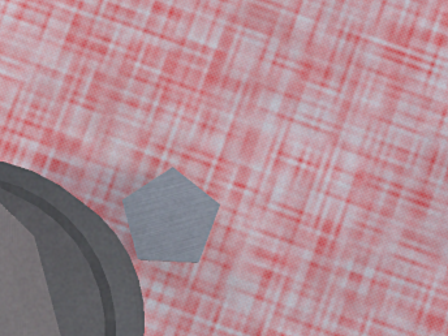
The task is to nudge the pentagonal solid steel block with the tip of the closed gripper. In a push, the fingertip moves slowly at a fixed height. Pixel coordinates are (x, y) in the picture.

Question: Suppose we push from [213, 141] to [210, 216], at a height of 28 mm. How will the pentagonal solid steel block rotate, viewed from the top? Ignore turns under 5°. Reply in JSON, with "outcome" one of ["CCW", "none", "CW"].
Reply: {"outcome": "CW"}
